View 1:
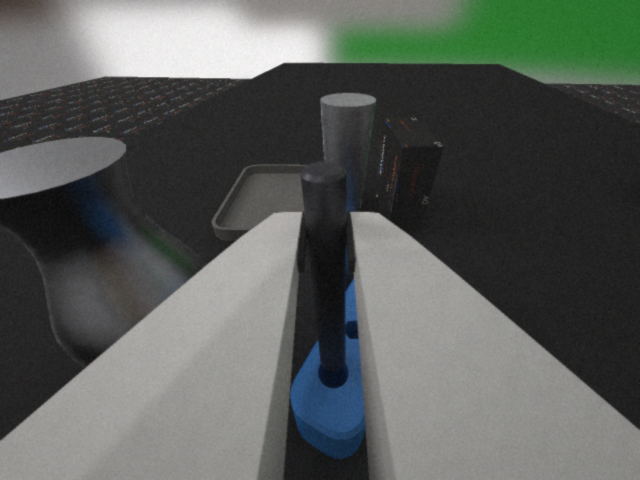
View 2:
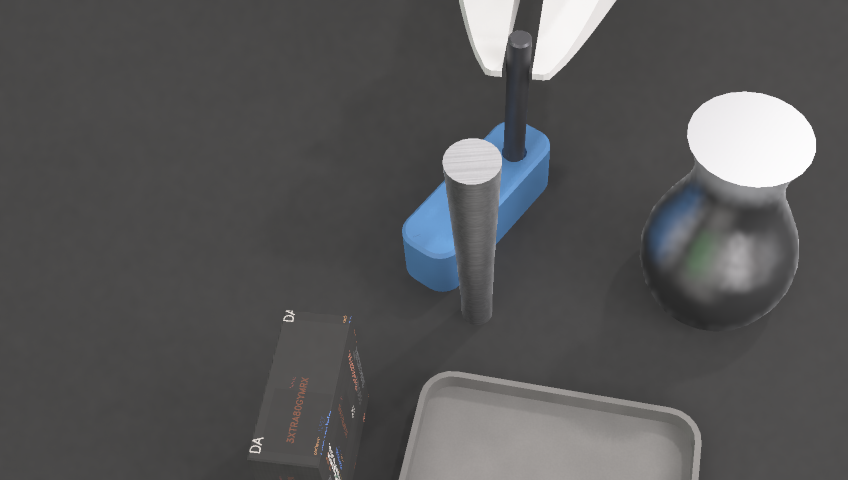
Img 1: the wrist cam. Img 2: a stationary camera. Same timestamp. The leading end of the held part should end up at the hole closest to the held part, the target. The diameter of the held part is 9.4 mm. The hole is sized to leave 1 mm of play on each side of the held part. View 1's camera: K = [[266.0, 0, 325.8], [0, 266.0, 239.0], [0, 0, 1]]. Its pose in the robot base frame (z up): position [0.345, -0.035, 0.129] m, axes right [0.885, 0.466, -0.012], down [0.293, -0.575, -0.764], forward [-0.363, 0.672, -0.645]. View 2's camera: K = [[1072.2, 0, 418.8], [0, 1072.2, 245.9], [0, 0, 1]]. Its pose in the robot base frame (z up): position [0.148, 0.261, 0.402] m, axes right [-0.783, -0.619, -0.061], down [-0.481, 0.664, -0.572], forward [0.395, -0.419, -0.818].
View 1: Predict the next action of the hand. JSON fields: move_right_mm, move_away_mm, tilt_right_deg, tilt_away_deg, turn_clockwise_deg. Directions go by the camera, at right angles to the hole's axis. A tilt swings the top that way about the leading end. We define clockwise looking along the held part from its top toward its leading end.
{"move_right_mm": 0.3, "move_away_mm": -3.4, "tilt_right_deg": 2, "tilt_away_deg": -3, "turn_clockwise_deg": 0}
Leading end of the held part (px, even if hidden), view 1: (332, 360)
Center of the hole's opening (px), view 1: (333, 372)
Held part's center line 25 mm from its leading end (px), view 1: (330, 319)
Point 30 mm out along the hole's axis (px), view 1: (333, 327)
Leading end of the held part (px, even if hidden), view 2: (513, 154)
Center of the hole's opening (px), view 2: (514, 152)
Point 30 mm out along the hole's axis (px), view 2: (515, 107)
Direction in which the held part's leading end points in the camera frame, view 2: [0.04, 0.53, 0.85]
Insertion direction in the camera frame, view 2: [0.06, 0.57, 0.82]
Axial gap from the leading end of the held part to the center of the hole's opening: 2 mm
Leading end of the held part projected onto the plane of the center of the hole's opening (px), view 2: (513, 158)
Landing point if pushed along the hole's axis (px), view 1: (332, 362)
